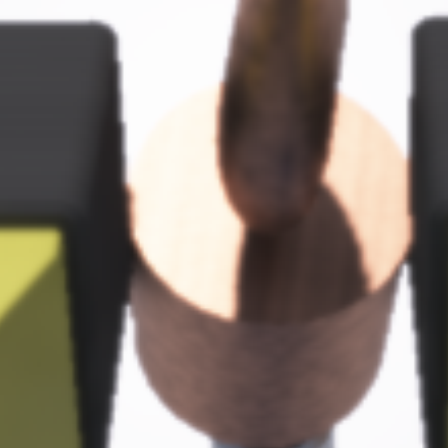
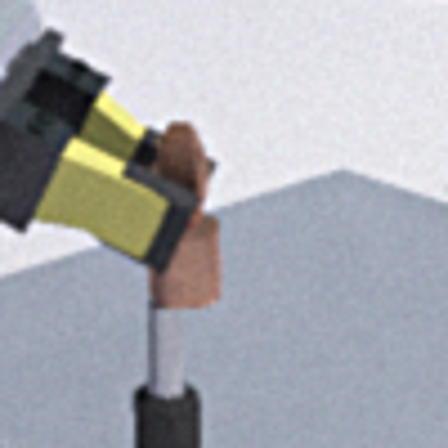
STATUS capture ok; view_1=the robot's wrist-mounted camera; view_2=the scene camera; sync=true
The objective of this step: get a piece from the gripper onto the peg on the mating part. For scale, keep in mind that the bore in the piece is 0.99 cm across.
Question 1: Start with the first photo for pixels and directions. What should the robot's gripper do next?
Tilt the piece's rear end 4.2° left, pivoting on its bottom. Move the piece 5 mm toward the camera. Then push it straight on.
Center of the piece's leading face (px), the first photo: [259, 327]
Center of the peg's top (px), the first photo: [270, 403]
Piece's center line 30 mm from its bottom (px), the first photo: [281, 92]
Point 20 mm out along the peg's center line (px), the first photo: [262, 266]
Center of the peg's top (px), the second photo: [165, 299]
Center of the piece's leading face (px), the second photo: [185, 294]
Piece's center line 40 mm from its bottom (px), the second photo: [181, 143]
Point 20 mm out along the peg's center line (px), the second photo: [163, 222]
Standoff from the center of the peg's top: 2 mm
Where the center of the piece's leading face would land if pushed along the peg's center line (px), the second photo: [185, 300]
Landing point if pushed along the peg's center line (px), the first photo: [260, 338]

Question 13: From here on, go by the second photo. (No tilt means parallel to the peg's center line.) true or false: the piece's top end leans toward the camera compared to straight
true

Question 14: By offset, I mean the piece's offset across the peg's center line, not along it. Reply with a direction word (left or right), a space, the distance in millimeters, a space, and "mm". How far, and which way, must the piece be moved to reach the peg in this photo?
left 5 mm

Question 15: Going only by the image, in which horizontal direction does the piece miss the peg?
Rightward
